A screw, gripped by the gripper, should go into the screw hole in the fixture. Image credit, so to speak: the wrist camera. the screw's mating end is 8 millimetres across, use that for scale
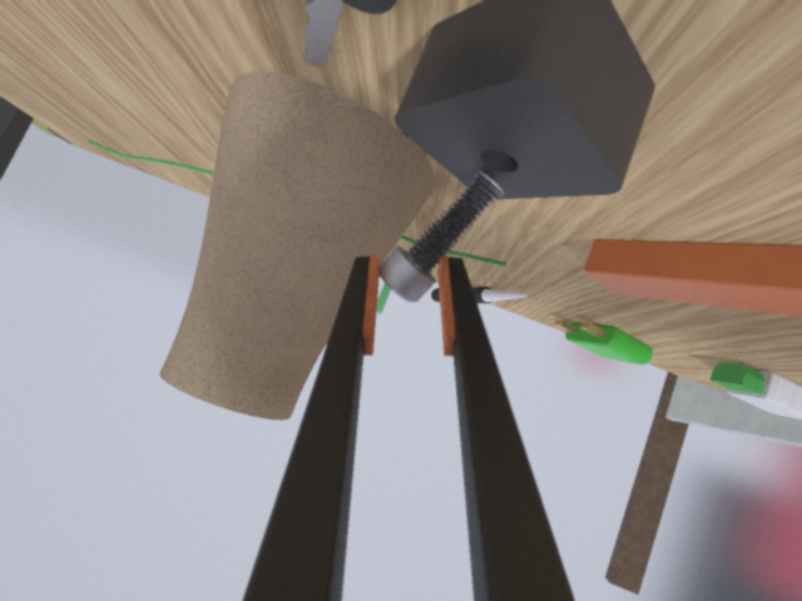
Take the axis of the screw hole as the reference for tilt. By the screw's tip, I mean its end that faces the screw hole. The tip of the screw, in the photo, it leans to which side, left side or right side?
right
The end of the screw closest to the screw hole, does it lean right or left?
It leans right.
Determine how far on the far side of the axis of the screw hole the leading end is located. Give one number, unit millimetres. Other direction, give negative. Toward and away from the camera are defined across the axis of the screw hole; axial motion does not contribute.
5.7
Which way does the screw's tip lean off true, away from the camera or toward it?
Toward
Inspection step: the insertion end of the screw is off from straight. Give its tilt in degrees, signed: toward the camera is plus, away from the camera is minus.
19.7°
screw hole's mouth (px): (499, 161)
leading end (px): (492, 181)
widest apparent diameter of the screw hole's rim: 40 px
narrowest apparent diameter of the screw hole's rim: 19 px
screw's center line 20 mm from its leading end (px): (431, 248)
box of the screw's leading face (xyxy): [479, 169, 505, 193]
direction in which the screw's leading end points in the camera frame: [0.66, -0.71, -0.23]
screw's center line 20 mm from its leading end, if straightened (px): (461, 264)
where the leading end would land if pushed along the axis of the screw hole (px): (495, 173)
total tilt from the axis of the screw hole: 29.7°
